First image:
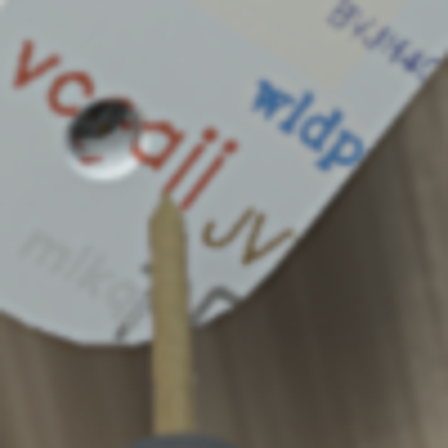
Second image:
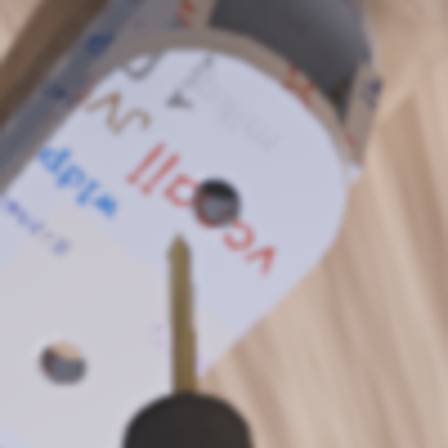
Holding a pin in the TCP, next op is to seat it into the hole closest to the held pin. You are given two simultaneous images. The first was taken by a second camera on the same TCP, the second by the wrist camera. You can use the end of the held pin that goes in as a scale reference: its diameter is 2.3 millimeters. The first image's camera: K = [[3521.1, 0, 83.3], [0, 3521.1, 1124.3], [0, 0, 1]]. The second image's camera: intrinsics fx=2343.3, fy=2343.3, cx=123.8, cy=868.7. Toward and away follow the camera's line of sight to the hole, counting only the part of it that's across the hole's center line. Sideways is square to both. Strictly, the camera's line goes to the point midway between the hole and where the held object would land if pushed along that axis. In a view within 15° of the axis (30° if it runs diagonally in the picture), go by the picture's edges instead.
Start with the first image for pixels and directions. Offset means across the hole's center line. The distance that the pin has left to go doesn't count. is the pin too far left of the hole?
no
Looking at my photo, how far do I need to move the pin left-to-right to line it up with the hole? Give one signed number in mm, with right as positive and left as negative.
-2.0 mm
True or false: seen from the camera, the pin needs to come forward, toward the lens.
True
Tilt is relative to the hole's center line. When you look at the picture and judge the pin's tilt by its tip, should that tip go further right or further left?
The tip should go further left.
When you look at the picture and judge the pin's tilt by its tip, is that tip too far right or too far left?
The tip is too far right.
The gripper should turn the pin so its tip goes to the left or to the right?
So the tip goes to the left.
